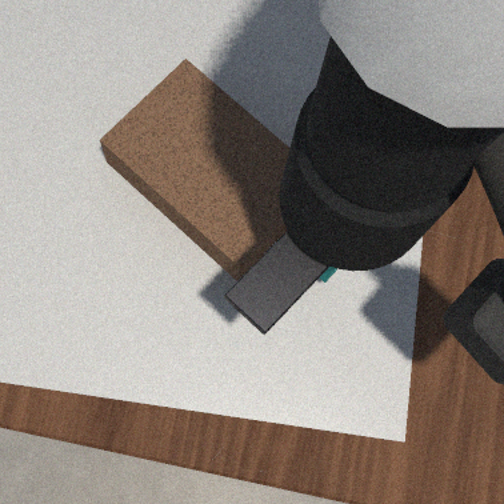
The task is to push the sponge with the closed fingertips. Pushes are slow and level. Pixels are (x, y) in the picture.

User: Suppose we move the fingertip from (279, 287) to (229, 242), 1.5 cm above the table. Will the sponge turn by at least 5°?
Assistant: Yes
